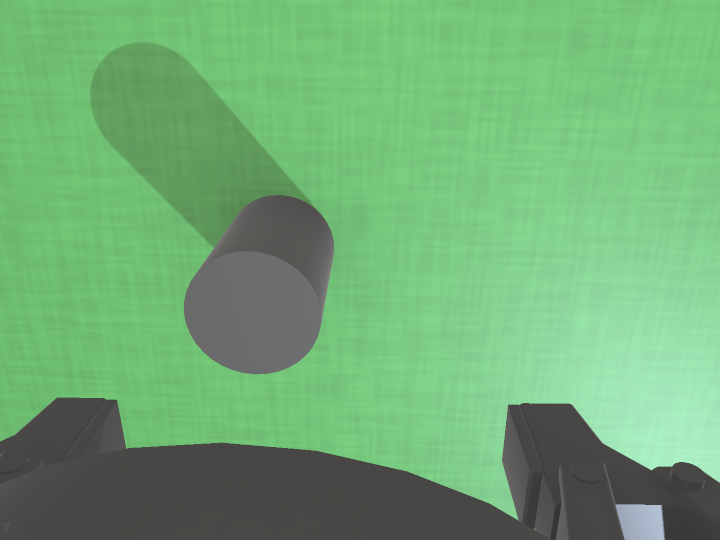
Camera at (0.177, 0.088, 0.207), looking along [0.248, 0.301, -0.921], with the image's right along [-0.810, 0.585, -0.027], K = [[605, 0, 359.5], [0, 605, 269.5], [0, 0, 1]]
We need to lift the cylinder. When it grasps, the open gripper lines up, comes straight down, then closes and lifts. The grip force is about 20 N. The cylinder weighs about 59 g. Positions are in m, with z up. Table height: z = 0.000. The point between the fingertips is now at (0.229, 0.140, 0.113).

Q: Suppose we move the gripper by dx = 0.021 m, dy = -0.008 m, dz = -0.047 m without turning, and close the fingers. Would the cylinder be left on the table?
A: Yes.

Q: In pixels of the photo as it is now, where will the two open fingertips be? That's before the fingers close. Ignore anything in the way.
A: (113, 334) and (385, 337)

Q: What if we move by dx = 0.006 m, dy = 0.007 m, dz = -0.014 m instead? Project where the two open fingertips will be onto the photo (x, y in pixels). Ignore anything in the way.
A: (150, 421) and (482, 425)

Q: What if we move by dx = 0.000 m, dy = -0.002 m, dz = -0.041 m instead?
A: (179, 319) and (467, 321)

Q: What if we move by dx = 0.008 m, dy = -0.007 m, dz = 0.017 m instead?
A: (20, 484) and (460, 491)

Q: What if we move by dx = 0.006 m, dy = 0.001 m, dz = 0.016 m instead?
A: (64, 505) and (492, 512)
